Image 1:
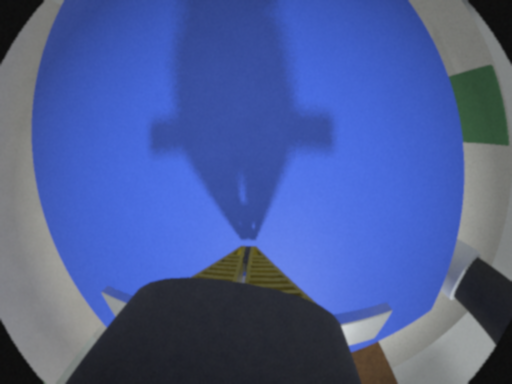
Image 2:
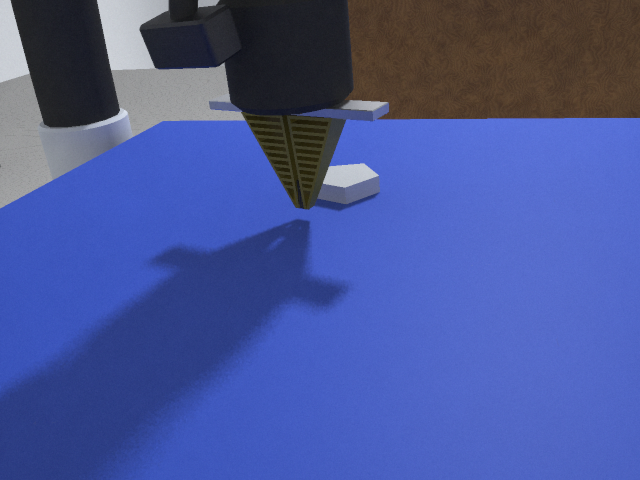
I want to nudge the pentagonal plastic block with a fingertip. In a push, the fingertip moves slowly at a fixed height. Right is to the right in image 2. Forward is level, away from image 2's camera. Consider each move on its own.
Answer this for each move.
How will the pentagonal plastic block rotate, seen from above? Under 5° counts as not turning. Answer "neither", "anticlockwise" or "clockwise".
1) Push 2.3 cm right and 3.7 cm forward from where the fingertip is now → neither
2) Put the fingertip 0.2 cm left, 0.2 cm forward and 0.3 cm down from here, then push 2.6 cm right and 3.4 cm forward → neither
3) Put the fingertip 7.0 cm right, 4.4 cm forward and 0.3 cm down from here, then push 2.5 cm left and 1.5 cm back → clockwise
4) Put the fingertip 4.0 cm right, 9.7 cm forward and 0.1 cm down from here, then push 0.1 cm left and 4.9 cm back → clockwise
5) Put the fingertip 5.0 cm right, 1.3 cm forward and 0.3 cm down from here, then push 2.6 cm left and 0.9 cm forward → clockwise
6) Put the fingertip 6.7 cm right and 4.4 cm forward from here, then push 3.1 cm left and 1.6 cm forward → anticlockwise
